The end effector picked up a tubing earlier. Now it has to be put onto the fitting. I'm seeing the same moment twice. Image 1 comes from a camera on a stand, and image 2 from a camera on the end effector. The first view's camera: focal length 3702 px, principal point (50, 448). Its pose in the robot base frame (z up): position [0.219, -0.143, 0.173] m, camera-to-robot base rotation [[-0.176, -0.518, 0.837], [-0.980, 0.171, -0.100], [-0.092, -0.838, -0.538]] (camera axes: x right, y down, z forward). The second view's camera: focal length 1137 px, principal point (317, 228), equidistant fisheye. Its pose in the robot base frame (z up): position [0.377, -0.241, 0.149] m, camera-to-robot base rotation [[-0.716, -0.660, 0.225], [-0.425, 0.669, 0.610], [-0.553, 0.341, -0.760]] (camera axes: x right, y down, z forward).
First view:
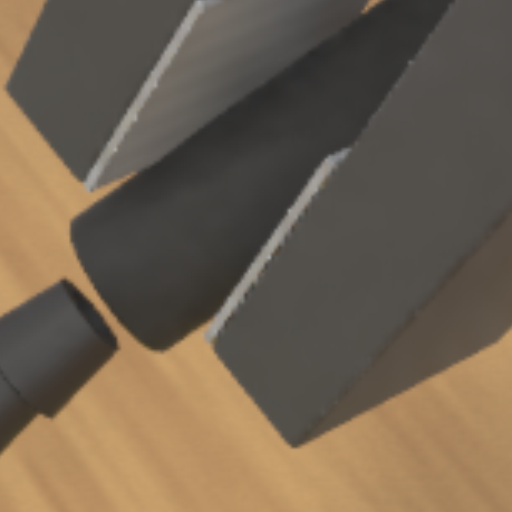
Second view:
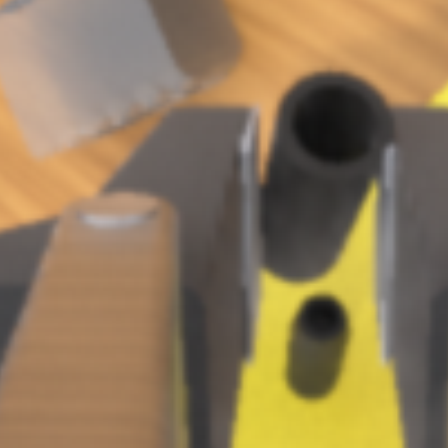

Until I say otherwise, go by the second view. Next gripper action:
Tilt the tubing's rear end 5° left, pivoting on its leading end. Shift the tubing 3.5 mm right and 7.5 mm towards the camera. Then push it straight on.
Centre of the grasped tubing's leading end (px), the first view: (114, 288)
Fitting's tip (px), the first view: (91, 314)
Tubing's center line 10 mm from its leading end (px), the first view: (254, 190)
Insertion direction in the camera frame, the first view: [-0.77, 0.61, 0.21]
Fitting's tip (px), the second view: (322, 317)
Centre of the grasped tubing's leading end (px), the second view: (296, 240)
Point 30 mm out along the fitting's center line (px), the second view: (344, 195)
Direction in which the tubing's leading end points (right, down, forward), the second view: [-0.13, 0.34, 0.93]
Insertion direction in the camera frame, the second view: [-0.05, 0.37, 0.93]
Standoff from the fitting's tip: 0.5 mm
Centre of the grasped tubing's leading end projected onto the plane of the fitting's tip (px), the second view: (296, 242)
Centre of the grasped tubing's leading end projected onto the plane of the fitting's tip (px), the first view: (107, 293)
